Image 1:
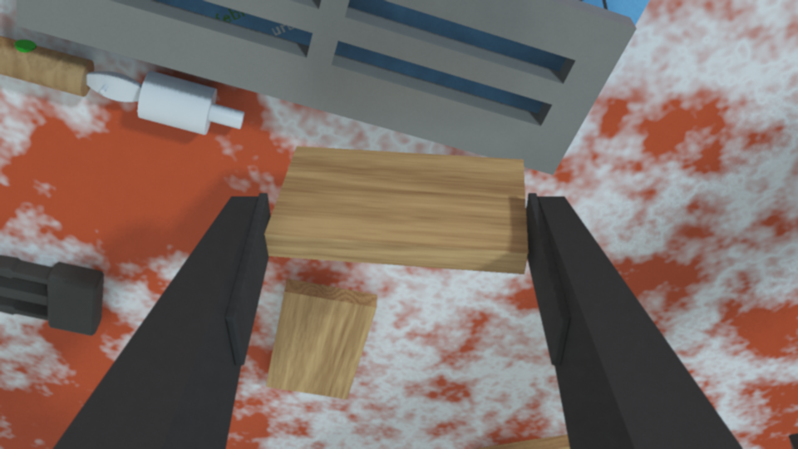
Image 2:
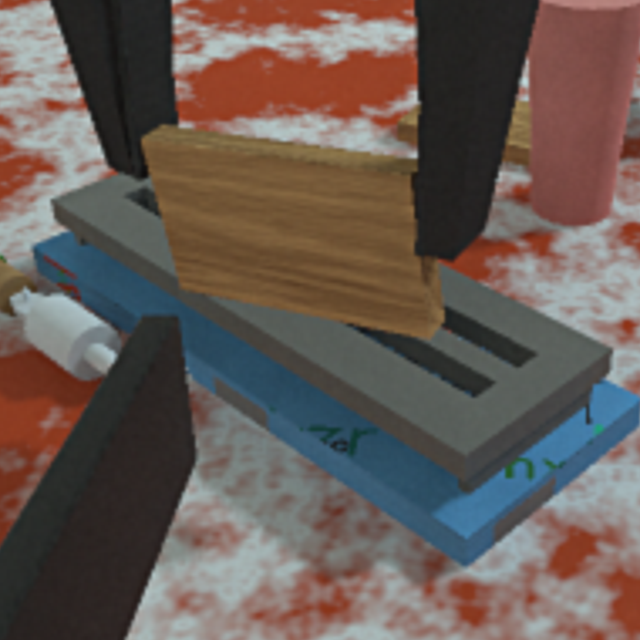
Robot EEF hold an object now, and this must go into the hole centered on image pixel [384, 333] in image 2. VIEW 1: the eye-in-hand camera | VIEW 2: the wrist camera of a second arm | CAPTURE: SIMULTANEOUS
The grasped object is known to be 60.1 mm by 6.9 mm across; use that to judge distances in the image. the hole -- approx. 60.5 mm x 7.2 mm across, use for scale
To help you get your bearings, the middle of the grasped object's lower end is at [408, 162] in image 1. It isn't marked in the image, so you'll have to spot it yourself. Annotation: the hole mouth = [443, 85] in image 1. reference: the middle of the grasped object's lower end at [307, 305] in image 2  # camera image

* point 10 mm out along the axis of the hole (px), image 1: [445, 104]
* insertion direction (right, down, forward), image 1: [0.02, -0.64, 0.77]
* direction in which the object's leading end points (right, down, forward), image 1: [0.10, -0.66, 0.74]
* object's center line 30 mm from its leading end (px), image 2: [282, 174]
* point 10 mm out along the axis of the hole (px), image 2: [383, 295]
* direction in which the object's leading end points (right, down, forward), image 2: [0.08, 0.82, 0.57]
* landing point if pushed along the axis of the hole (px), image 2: [312, 359]
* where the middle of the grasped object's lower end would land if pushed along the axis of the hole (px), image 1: [408, 133]

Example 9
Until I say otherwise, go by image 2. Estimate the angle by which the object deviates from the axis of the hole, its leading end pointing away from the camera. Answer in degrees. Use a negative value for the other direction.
-1.3

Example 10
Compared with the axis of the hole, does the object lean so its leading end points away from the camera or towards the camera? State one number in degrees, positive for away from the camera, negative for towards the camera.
-1.3

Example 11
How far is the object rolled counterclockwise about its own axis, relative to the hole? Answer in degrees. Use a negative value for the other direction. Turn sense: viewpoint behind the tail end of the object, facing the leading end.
17.6

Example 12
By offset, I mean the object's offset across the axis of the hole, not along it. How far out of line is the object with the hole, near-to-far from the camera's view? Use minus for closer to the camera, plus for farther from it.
-8.3 mm

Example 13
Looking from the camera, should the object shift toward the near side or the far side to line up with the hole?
Far side

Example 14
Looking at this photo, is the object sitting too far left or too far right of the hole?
It's sitting too far left.

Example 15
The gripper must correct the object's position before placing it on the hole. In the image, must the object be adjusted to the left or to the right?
To the right

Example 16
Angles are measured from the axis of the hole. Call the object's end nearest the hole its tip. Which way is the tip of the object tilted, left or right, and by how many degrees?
Right, 5.1 degrees

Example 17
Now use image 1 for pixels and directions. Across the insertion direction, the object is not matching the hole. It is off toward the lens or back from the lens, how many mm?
Back from the lens, 15.0 mm.

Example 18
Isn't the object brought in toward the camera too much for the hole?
No

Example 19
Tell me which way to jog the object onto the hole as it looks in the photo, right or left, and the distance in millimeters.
Right, 9.9 millimeters

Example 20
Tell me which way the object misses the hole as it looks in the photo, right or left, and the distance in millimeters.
Left, 9.9 millimeters
